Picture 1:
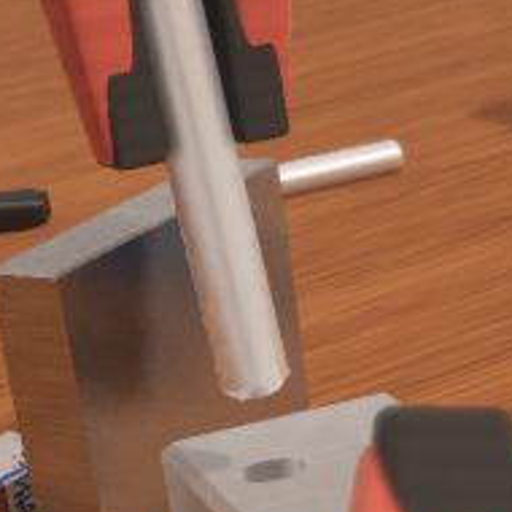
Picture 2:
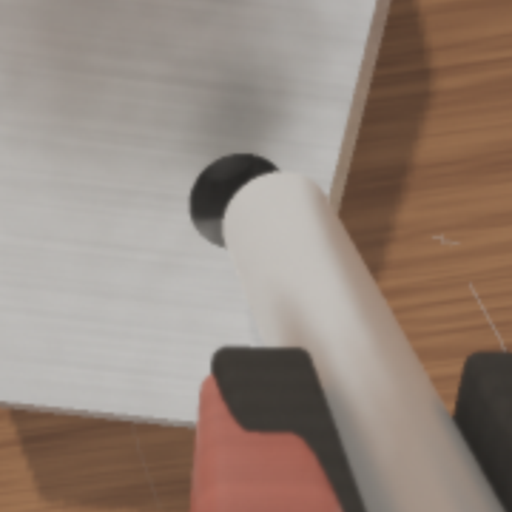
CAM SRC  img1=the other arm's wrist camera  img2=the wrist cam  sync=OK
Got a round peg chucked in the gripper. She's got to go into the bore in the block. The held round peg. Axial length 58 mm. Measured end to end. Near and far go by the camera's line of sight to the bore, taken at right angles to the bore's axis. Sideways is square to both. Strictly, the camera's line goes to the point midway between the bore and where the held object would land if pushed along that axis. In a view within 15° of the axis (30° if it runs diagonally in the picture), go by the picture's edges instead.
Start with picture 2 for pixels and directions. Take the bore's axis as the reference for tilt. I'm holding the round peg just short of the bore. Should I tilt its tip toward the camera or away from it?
Away from the camera.

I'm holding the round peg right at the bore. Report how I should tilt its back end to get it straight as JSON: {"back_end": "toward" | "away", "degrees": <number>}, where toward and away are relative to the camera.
{"back_end": "toward", "degrees": 3.4}

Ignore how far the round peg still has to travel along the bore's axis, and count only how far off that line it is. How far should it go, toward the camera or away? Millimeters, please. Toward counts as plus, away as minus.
-3 mm

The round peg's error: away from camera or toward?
Toward the camera.

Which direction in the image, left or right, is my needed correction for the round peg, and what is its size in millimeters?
Left, 3 mm

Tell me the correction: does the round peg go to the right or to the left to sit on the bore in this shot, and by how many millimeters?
To the left, 3 millimeters

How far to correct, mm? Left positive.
3 mm

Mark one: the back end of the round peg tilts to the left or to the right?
right

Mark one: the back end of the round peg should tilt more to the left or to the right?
left

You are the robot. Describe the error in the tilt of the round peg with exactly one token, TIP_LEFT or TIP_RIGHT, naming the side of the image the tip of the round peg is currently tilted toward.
TIP_LEFT
